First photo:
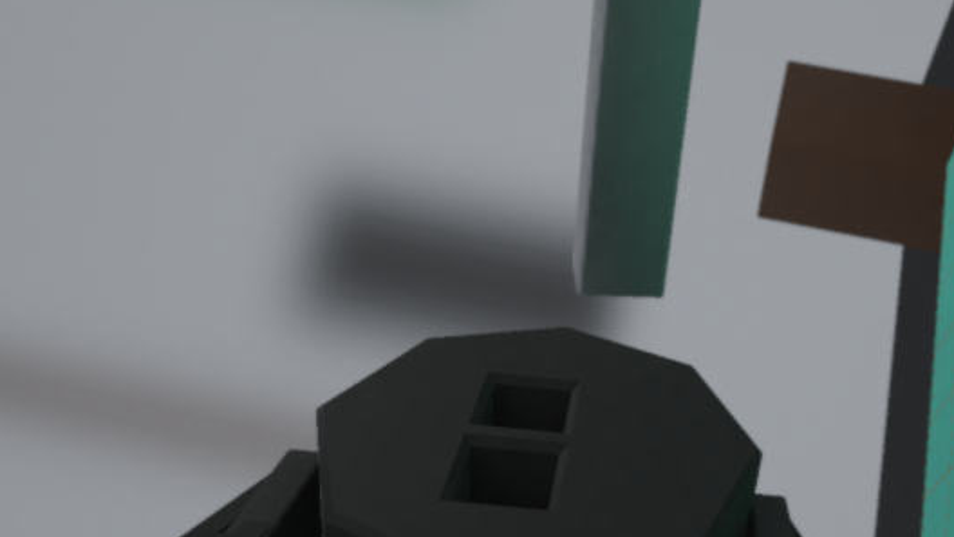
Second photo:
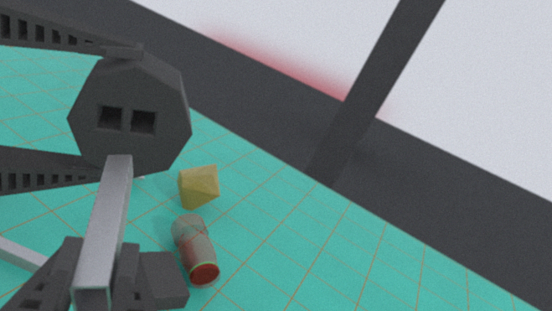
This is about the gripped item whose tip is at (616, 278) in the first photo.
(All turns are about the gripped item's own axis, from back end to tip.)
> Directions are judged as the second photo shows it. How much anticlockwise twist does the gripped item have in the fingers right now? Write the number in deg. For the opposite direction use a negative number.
9
